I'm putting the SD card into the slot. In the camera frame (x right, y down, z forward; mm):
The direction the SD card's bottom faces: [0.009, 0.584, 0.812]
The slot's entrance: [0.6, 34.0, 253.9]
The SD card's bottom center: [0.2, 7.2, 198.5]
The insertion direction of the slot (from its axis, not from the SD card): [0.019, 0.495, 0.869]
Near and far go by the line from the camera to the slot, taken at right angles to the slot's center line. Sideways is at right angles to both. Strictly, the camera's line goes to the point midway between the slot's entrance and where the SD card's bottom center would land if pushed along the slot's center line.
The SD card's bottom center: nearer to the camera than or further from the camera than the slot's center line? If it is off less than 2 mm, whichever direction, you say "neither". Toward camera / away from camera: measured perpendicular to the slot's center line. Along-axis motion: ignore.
Nearer
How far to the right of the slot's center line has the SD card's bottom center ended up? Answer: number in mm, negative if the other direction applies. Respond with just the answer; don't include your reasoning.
+0.6
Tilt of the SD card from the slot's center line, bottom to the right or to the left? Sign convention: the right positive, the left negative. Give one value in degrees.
-0.8
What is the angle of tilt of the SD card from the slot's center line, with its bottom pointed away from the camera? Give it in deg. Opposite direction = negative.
-6.0
